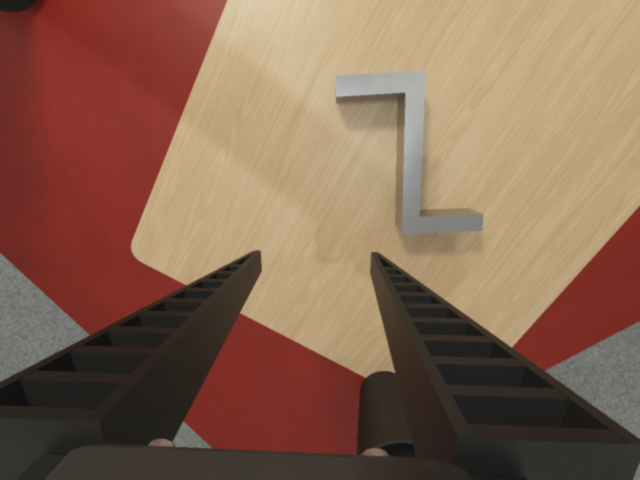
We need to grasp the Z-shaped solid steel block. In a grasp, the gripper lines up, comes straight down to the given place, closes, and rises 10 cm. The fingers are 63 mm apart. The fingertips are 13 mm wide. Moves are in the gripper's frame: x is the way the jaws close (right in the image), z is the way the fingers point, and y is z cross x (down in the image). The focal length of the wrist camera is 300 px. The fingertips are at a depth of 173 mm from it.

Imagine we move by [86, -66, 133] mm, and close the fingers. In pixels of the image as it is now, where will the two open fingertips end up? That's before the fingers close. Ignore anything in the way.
[382, 146] and [450, 146]

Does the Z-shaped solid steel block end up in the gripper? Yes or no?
Yes
